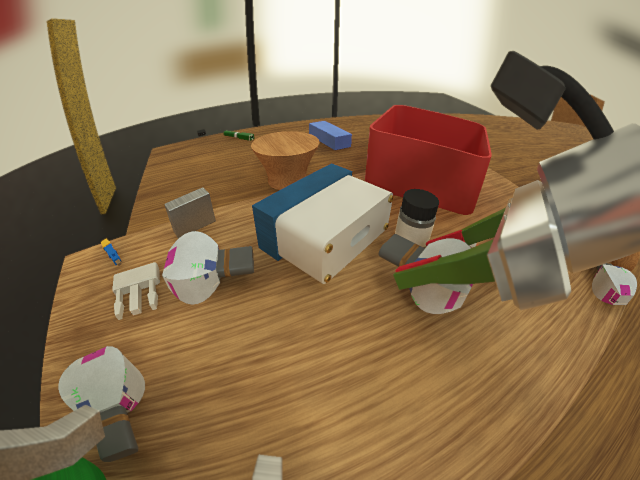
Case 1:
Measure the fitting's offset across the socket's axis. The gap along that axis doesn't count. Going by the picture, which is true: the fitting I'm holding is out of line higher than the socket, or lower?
higher
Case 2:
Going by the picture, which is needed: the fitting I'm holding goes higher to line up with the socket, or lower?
lower
